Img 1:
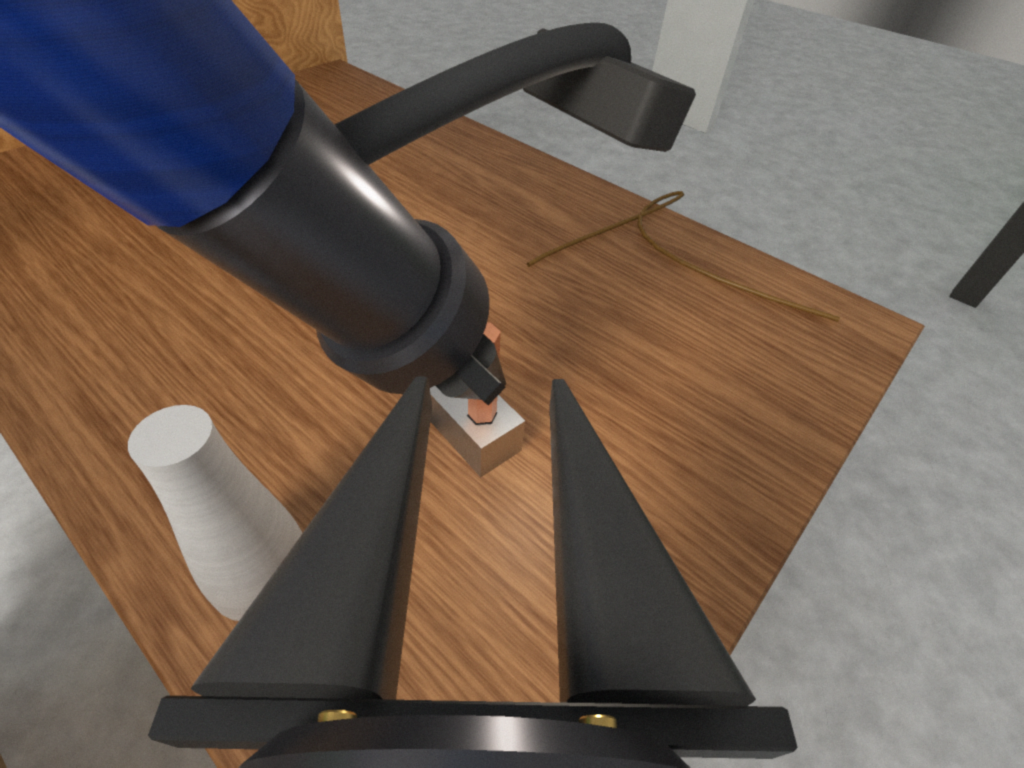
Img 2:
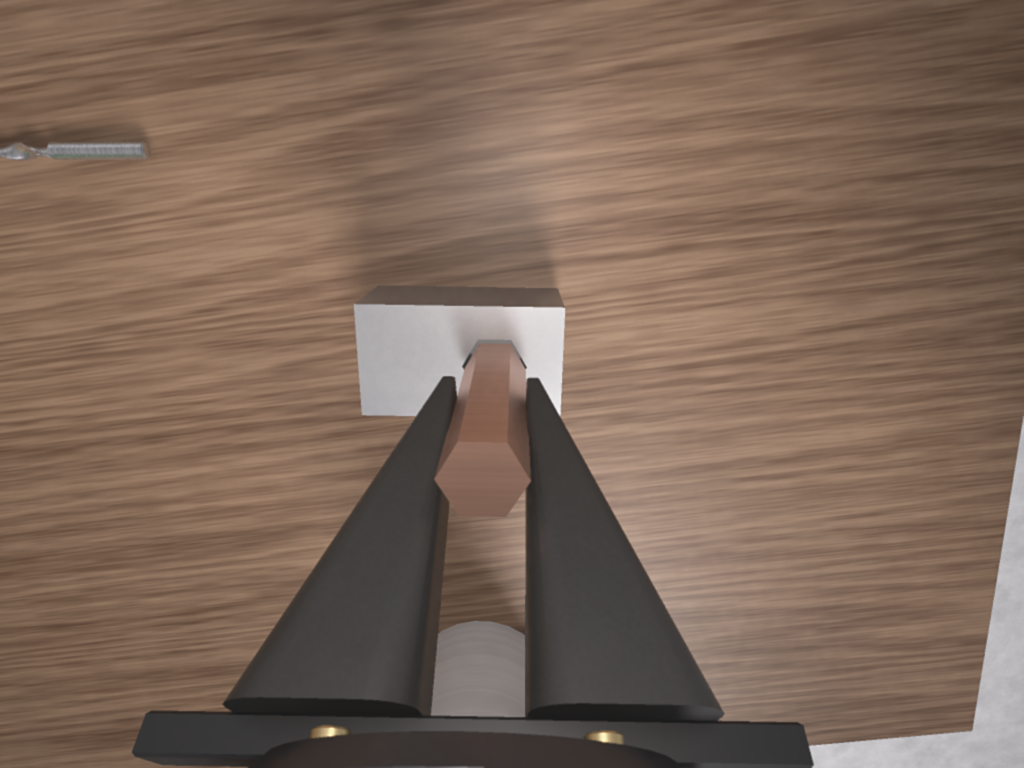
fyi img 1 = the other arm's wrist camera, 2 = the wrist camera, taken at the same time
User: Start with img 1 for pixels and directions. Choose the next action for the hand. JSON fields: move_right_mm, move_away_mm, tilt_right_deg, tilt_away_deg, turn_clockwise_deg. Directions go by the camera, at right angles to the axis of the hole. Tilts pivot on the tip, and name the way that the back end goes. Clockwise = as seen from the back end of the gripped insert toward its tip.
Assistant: {"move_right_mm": -0.1, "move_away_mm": 0.2, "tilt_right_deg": 0, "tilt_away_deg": 0, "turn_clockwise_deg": 0}
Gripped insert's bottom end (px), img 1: x=482, y=412
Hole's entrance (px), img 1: x=482, y=414
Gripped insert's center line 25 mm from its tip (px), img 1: x=483, y=383
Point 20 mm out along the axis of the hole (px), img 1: x=482, y=391
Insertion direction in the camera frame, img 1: [-0.05, 0.67, 0.74]
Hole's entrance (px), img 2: x=494, y=366
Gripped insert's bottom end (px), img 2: x=495, y=369
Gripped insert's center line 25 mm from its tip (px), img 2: x=491, y=402
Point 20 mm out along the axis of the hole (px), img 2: x=491, y=391
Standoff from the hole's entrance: 1.9 mm
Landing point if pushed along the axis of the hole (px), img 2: x=495, y=367
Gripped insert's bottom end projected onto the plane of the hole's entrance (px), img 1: x=482, y=414
